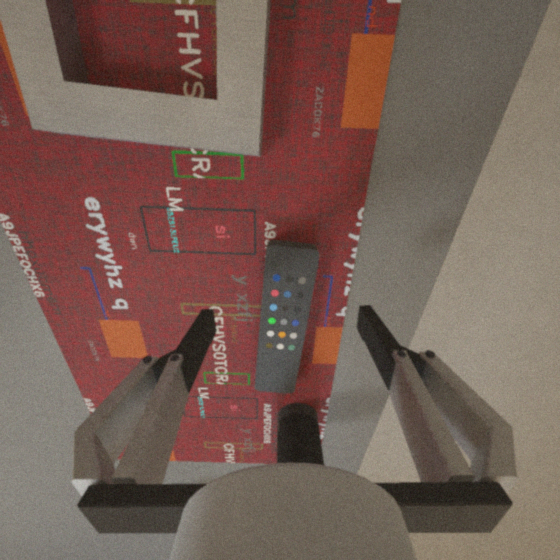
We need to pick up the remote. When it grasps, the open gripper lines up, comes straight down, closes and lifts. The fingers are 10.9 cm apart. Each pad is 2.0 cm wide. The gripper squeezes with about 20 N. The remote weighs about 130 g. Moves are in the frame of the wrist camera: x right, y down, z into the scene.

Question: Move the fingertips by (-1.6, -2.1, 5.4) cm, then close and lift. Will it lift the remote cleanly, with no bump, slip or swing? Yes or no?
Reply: Yes

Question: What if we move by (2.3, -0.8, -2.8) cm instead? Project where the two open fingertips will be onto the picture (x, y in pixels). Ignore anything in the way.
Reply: (239, 314) and (408, 310)

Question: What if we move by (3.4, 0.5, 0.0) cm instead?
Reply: (259, 326) and (402, 323)

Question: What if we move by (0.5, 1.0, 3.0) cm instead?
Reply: (230, 325) and (352, 322)

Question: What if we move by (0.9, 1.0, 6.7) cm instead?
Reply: (241, 318) and (344, 316)

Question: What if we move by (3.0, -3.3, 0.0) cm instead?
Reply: (253, 276) and (396, 272)

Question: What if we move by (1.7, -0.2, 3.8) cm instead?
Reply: (244, 310) and (362, 308)

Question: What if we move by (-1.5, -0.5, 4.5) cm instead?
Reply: (212, 307) and (325, 304)

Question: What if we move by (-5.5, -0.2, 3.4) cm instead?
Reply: (165, 311) and (284, 308)
